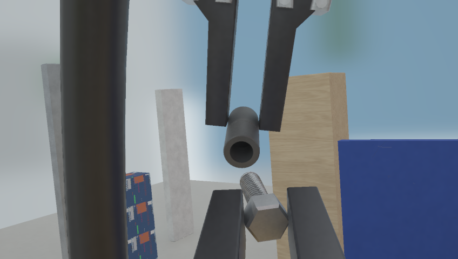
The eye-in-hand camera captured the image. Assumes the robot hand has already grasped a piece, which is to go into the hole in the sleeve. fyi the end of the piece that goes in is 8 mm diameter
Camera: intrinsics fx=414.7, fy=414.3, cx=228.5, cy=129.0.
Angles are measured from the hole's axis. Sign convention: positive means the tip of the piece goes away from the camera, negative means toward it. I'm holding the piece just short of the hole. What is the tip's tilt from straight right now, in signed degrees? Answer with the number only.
2.2

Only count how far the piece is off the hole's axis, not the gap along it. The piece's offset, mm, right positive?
3.6 mm

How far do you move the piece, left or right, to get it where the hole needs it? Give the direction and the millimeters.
3.6 mm left

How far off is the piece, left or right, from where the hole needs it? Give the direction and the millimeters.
3.6 mm right

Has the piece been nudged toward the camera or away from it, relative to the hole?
Away from it

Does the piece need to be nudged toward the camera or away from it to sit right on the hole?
Toward it

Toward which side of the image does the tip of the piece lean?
Left

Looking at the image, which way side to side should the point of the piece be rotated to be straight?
Right

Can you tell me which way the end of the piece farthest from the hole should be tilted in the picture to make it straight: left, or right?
Left
